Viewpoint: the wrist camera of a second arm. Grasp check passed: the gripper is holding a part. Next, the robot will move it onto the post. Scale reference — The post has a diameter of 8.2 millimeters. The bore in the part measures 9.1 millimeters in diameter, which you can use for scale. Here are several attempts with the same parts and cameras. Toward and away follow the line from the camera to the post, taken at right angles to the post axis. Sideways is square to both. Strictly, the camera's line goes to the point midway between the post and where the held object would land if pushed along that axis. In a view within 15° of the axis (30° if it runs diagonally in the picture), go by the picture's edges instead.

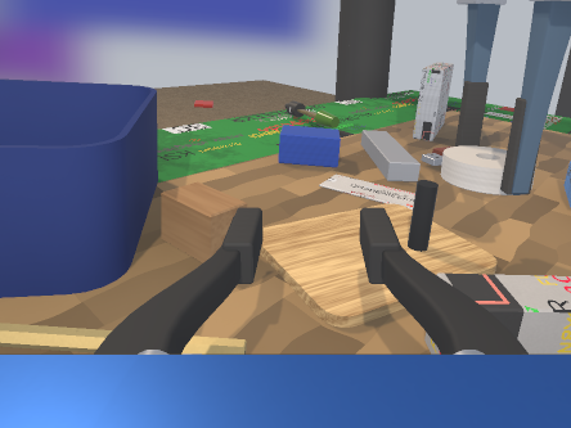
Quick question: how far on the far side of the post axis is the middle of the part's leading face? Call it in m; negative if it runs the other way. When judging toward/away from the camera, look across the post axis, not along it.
0.010
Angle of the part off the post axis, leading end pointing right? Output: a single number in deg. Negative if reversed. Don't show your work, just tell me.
3
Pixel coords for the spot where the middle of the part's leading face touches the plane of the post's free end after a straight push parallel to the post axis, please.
(483, 186)
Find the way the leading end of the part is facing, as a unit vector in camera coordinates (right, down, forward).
[-0.04, 0.97, 0.24]

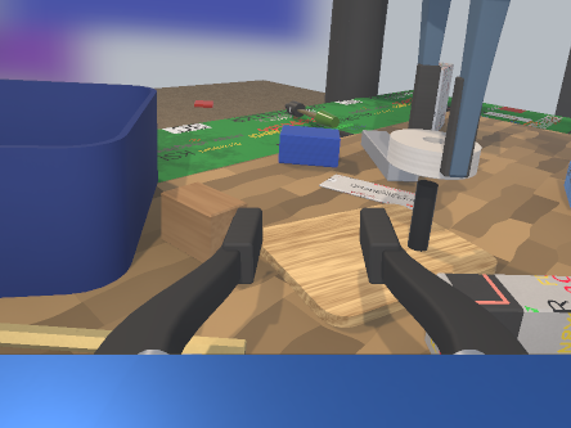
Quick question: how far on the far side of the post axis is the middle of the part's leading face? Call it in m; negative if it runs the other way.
0.000
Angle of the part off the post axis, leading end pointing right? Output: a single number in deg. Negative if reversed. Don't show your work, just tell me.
0
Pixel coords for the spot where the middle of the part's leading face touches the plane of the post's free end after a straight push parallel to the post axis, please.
(427, 183)
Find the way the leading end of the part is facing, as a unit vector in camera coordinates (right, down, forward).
[-0.08, 0.96, 0.27]

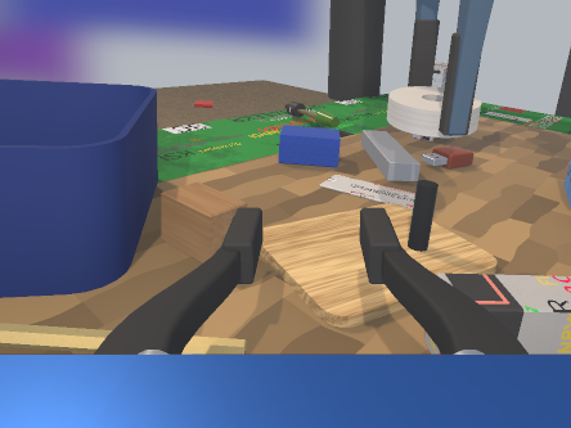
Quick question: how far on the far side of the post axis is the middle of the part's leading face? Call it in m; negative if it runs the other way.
0.003
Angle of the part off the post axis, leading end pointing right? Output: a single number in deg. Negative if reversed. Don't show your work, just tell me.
1
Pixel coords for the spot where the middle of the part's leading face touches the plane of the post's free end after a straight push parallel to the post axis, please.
(421, 179)
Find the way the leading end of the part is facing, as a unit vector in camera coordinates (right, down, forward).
[-0.02, 0.93, 0.38]

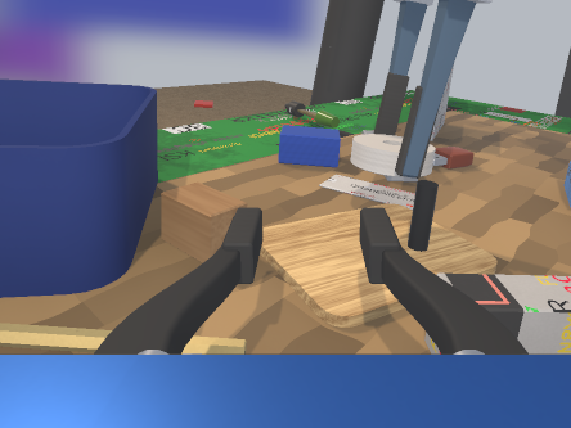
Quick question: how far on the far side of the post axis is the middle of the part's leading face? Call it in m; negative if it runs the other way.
0.010
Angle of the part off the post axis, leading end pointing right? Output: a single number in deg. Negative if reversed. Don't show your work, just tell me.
0
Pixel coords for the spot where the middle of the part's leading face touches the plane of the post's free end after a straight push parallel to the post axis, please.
(389, 169)
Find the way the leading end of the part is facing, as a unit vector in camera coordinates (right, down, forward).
[-0.09, 0.97, 0.22]

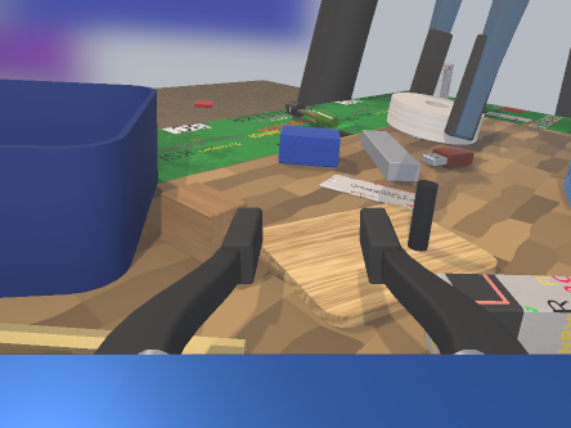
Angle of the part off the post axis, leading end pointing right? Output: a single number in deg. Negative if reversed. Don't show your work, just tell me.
-5
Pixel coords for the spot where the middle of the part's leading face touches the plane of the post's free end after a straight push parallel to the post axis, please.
(422, 183)
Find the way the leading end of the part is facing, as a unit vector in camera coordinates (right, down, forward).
[-0.16, 0.94, 0.32]

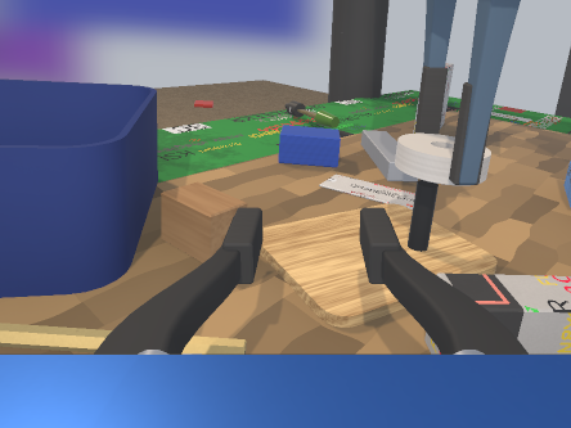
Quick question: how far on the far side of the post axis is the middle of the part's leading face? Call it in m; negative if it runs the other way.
-0.003
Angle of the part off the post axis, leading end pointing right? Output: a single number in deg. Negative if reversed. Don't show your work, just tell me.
0
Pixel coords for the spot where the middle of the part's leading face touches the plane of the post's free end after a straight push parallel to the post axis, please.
(436, 187)
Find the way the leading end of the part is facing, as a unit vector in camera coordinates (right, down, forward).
[-0.08, 0.96, 0.27]

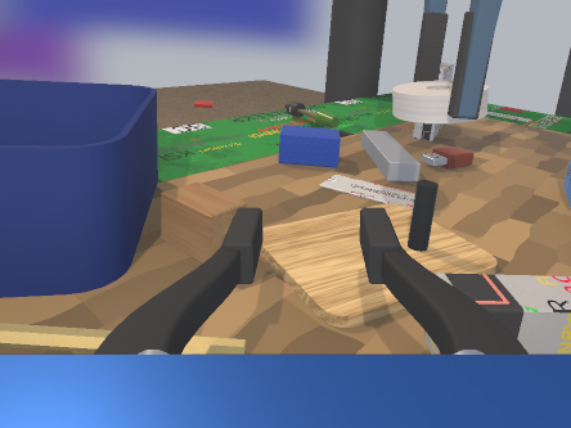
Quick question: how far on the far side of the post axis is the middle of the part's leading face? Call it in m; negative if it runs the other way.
0.000
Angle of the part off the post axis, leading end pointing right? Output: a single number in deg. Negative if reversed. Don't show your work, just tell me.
8
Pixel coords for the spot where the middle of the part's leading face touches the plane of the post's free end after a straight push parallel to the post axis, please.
(427, 183)
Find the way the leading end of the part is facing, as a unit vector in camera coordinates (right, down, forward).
[0.06, 0.96, 0.28]

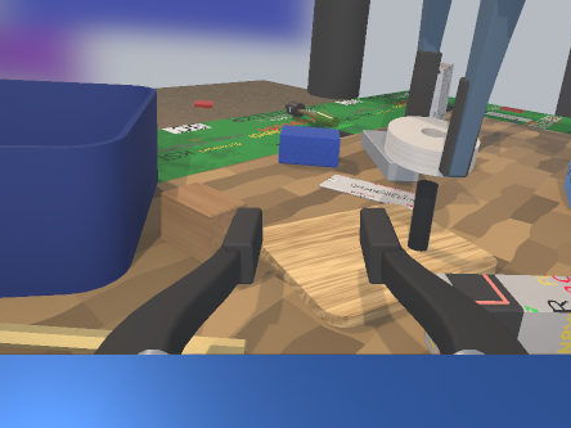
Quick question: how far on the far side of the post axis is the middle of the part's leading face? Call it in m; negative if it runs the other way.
-0.001
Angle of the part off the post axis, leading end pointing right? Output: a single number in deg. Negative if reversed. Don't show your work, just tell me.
-3
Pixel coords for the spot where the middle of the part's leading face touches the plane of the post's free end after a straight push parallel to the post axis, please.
(423, 183)
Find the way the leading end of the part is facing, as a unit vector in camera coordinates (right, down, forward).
[-0.09, 0.91, 0.41]
